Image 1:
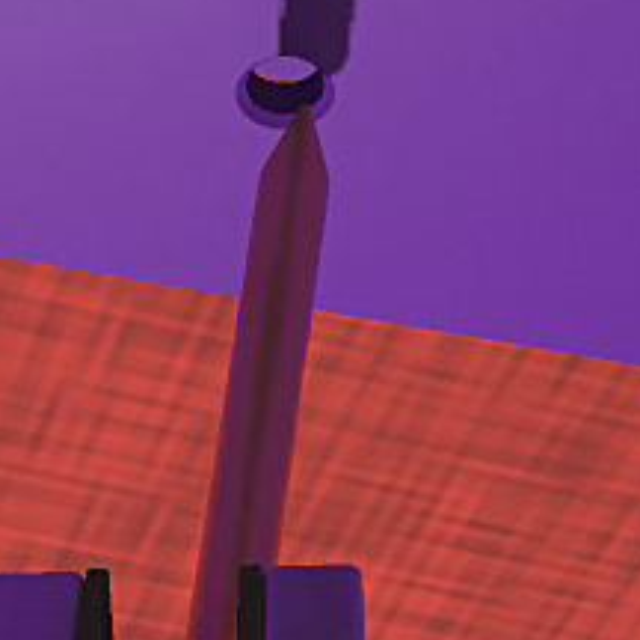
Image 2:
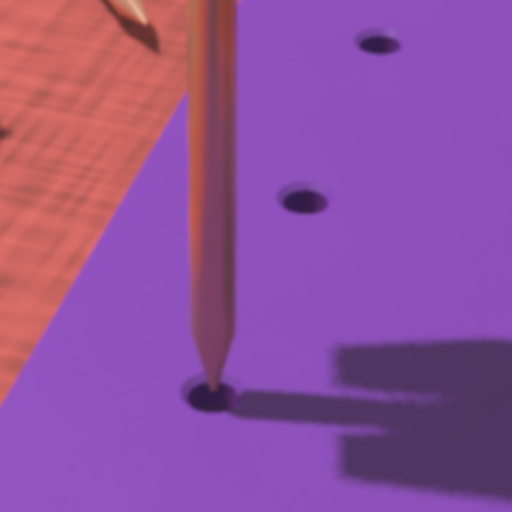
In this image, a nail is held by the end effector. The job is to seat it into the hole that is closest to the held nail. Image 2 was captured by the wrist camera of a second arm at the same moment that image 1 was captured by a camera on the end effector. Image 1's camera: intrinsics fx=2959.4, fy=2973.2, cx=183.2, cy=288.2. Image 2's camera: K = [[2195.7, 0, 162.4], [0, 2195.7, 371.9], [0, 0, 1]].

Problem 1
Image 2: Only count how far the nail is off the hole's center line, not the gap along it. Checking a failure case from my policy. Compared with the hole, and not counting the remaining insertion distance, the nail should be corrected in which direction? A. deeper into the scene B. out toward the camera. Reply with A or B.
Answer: A

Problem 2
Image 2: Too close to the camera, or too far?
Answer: Too close.

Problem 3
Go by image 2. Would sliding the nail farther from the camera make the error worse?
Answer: No

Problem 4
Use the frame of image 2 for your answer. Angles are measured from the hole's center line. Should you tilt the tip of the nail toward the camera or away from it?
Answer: away
